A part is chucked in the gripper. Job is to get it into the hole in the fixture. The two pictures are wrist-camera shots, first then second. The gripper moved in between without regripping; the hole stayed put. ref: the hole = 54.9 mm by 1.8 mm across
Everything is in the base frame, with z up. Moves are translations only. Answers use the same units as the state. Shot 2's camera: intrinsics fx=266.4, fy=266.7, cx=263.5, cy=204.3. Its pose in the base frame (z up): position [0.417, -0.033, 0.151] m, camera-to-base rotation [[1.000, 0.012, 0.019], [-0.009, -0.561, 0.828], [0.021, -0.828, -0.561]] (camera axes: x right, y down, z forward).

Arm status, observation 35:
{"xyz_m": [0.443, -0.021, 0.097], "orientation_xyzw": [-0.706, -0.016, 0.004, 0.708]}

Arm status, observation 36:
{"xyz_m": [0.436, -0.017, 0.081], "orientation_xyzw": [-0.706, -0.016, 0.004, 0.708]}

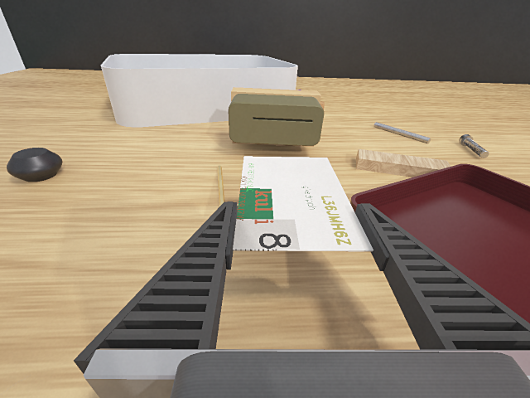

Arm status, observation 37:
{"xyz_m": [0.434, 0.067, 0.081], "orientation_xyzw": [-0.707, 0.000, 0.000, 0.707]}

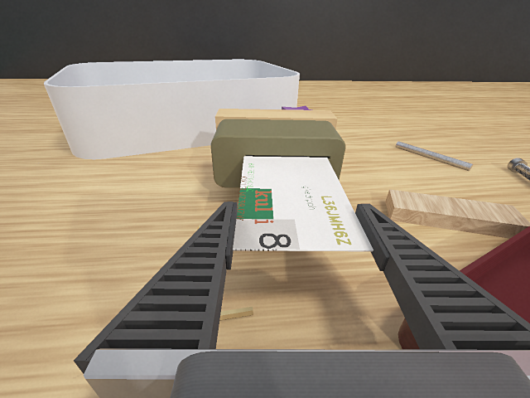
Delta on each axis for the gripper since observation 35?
[-0.009, 0.088, -0.016]

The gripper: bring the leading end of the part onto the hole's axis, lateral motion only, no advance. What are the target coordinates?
[0.435, 0.067, 0.081]
